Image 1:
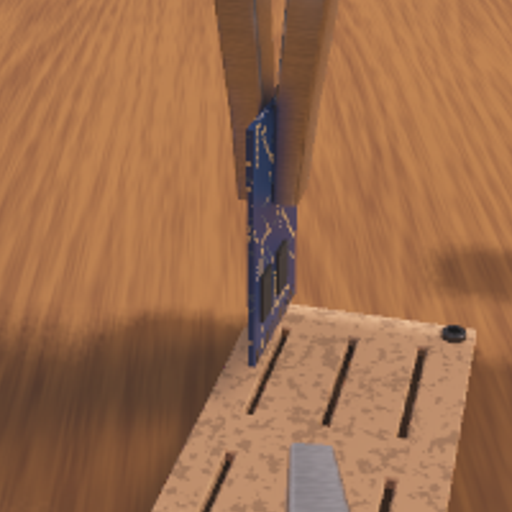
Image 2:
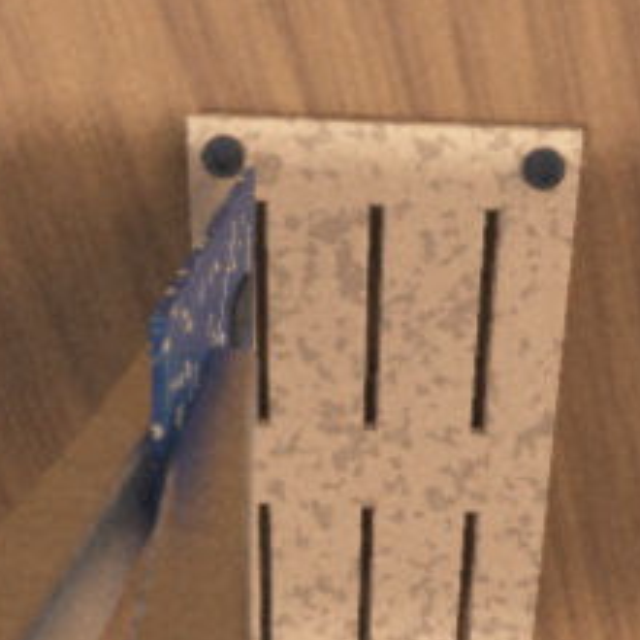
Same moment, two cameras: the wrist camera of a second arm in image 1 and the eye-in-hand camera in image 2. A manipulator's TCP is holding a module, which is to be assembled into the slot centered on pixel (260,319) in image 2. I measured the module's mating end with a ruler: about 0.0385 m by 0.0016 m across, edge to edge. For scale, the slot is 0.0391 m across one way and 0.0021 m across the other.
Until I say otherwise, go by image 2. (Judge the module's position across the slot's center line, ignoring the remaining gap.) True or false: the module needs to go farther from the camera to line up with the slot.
True
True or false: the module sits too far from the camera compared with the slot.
False
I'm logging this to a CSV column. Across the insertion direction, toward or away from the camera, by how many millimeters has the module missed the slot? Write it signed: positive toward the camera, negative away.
7.0
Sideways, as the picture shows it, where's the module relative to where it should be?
Too far left
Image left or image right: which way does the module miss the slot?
Image left
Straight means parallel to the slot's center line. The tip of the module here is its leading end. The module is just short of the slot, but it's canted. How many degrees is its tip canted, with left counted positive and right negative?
-2°
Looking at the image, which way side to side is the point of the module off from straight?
Right
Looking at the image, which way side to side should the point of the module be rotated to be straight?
Left
